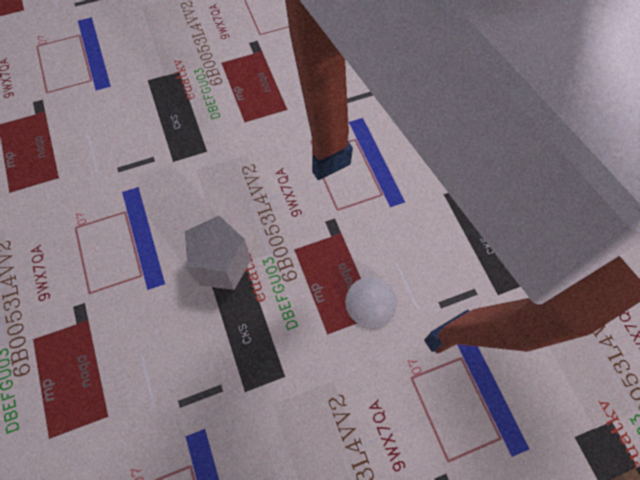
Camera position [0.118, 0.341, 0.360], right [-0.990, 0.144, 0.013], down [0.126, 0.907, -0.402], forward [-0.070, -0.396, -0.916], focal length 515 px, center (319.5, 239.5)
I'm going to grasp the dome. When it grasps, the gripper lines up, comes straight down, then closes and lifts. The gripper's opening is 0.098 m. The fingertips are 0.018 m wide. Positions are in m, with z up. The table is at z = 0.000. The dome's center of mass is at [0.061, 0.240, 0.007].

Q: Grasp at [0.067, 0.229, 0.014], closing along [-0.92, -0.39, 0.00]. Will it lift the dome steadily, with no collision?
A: No
